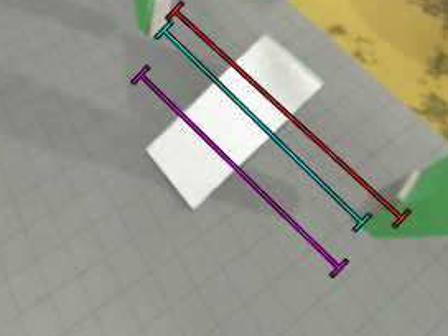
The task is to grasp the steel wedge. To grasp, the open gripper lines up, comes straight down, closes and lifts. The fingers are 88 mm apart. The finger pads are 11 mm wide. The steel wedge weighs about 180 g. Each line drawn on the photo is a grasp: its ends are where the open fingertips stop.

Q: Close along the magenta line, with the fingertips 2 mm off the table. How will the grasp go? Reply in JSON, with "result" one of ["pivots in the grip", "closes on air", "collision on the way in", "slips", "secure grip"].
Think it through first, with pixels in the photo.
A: Open fingertips: (140, 74) and (339, 268)
Way in: clear.
The fingers overlap it by 15 mm from their tips.
Width at the pads: 24 mm
Once gripped, the pads press on it head-on.
Weight: about 180 g
Center of mass: (241, 113), 14 mm horizontally from the middle of where it's gripped
The pads can hold that.
Answer: {"result": "secure grip"}
